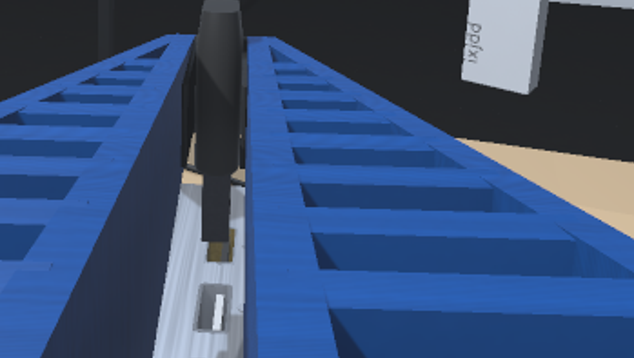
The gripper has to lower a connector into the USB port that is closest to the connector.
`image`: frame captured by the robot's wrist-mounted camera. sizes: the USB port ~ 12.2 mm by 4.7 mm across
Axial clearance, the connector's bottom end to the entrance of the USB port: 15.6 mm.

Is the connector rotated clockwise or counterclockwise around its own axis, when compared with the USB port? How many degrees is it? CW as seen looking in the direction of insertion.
counterclockwise, 2°
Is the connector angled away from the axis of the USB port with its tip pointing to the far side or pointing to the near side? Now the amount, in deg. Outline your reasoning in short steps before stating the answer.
If it were straight, the connector would be seen about 60° from end-on
It's seen about 62° from end-on
Its upper end leans 62 - 60 = 2° to the far side, so its tip points to the near side
Answer: near side, 2°
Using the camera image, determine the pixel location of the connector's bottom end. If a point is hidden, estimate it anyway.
[216, 225]
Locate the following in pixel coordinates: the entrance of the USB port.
[213, 307]
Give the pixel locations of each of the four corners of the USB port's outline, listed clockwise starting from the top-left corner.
[203, 285], [229, 286], [224, 331], [196, 329]
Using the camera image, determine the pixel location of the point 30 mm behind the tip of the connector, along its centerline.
[220, 52]
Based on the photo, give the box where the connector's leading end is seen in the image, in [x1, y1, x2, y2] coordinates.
[201, 208, 230, 243]
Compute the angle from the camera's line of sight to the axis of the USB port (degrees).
55°
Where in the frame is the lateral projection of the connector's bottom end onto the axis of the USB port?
[216, 225]
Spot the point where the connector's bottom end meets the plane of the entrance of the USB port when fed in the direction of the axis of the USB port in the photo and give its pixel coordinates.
[213, 307]
